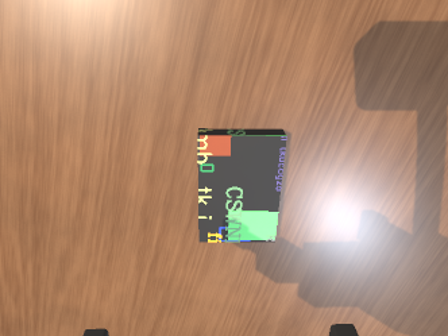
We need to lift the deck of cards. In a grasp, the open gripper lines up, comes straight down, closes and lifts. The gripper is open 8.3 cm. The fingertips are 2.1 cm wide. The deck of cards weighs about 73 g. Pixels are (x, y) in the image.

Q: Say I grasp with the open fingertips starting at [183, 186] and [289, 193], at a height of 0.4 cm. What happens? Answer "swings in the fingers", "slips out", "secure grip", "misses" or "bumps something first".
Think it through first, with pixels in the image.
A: Way in: clear.
The fingers overlap it by 1.3 cm from their tips.
Width at the pads: 6.1 cm
Once gripped, the pads press on it head-on.
Weight: about 73 g
Center of mass: [238, 188], 0.3 cm horizontally from the middle of where it's gripped
The pads can hold that.
Answer: secure grip
